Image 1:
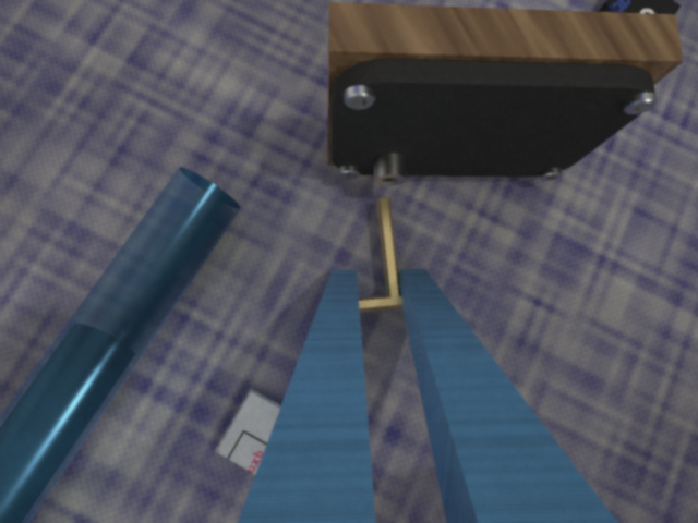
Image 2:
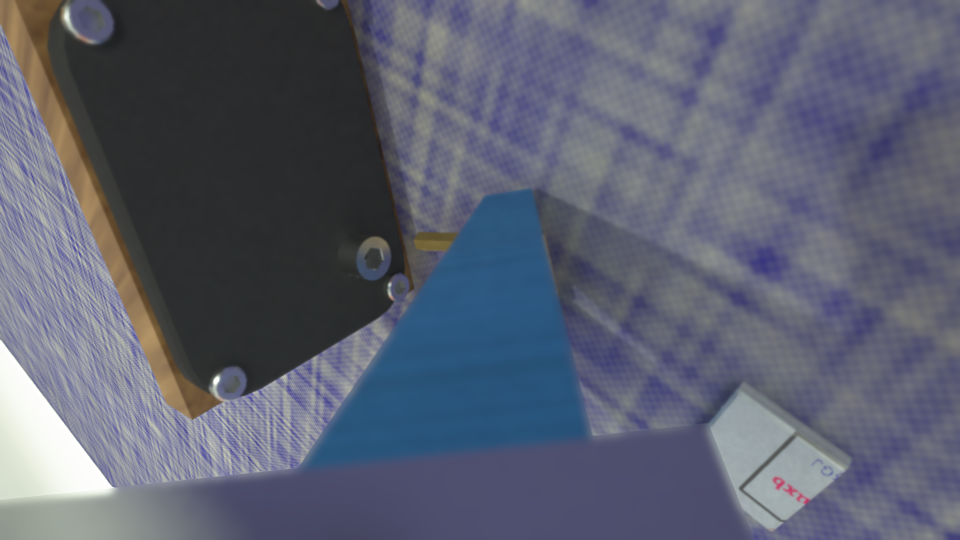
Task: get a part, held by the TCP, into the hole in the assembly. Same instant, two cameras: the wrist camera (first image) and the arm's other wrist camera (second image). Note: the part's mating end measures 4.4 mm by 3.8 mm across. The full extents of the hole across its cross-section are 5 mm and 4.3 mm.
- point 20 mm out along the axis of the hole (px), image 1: (392, 249)
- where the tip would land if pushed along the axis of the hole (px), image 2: (415, 240)
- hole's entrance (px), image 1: (390, 180)

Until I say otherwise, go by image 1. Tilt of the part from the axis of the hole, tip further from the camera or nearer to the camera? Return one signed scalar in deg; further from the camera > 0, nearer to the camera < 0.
-1

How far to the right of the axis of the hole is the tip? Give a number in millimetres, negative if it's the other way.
-2

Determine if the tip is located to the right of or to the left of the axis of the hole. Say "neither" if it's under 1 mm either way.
left
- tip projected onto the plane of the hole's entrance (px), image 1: (383, 194)

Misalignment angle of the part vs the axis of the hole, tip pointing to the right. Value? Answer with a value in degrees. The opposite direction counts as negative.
-5

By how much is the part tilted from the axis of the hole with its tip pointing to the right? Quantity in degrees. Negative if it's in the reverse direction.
-5
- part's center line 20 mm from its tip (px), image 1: (390, 263)
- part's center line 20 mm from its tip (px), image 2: (488, 243)
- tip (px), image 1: (383, 199)
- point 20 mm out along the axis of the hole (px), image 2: (443, 271)

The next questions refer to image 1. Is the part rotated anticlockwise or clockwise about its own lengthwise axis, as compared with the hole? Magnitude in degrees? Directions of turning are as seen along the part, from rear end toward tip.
anticlockwise, 2 degrees
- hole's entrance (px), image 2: (374, 258)

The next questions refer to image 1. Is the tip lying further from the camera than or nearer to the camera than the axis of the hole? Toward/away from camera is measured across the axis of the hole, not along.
further

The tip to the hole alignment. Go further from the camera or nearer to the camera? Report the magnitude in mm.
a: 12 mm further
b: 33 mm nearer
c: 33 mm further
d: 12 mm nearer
d
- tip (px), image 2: (420, 240)

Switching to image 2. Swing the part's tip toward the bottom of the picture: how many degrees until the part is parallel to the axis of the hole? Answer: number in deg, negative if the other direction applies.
-4

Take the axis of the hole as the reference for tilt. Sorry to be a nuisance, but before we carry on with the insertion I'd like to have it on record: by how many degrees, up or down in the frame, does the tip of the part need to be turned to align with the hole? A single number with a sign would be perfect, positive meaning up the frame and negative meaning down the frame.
+4°
